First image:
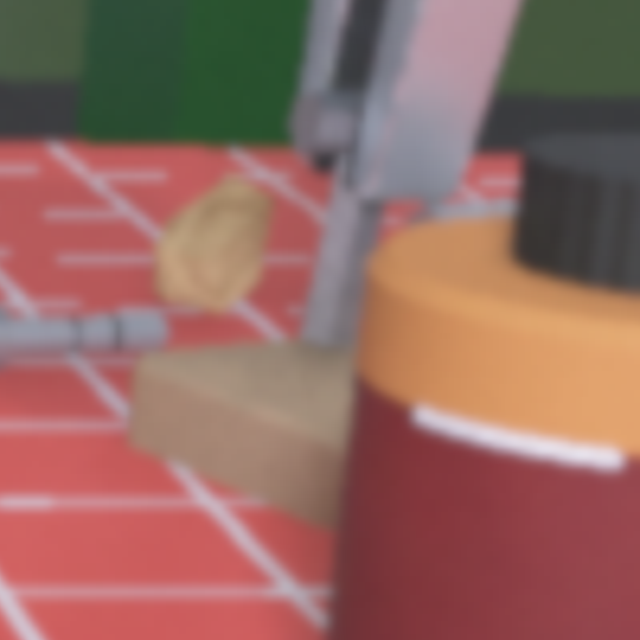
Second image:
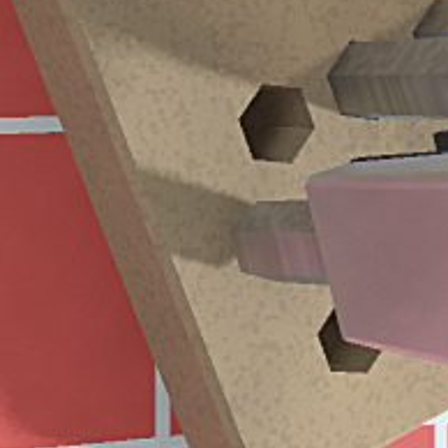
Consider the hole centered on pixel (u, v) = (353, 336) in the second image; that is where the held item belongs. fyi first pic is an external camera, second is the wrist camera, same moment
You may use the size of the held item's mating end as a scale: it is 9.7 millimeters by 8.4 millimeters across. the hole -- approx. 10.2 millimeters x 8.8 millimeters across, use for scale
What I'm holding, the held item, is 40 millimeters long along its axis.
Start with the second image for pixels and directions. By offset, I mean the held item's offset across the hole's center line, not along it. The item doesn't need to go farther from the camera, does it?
Yes, it does.
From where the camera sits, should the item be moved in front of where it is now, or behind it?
behind
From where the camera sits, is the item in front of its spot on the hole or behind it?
in front
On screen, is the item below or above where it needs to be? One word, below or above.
above
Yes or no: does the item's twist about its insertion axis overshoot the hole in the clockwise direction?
Yes
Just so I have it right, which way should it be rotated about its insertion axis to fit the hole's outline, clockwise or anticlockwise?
Anticlockwise
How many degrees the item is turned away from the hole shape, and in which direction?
9.4° clockwise
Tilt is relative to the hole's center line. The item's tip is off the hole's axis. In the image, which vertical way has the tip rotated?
Down
